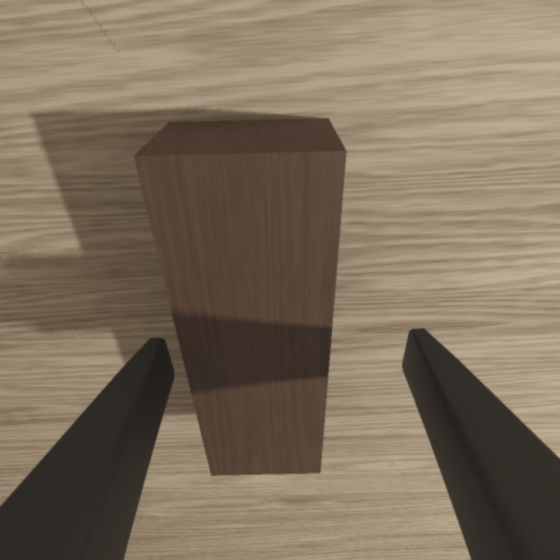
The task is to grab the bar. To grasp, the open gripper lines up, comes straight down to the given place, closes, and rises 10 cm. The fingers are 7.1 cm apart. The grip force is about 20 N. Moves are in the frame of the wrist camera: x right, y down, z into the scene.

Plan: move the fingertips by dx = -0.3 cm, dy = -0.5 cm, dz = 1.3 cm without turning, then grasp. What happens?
It's held firmly, and lifts cleanly.

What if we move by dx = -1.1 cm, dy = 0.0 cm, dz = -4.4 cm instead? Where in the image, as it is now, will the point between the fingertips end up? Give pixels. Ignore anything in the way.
[231, 397]

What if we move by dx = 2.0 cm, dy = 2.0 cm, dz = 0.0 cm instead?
[354, 416]

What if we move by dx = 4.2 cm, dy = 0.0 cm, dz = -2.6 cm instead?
[472, 373]

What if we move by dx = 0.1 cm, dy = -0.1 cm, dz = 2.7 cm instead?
[288, 336]

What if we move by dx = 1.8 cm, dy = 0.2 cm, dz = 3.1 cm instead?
[333, 340]

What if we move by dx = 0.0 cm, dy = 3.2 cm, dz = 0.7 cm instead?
[286, 447]
